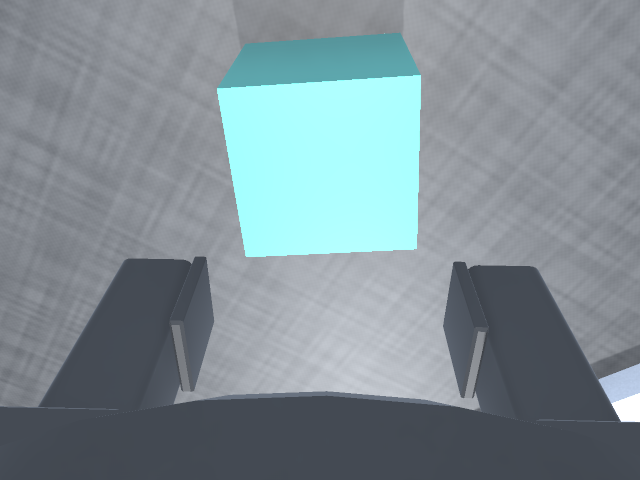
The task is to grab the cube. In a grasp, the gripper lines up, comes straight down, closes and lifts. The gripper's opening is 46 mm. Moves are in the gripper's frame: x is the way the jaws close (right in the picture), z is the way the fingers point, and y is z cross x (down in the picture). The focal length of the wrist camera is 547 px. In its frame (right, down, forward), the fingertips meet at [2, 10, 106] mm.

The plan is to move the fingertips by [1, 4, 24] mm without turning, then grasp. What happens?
It's held firmly, and lifts cleanly.

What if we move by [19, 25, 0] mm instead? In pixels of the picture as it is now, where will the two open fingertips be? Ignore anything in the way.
[310, 382] and [521, 387]

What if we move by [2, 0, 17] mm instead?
[235, 243] and [444, 247]

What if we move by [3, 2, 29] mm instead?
[248, 221] and [438, 225]
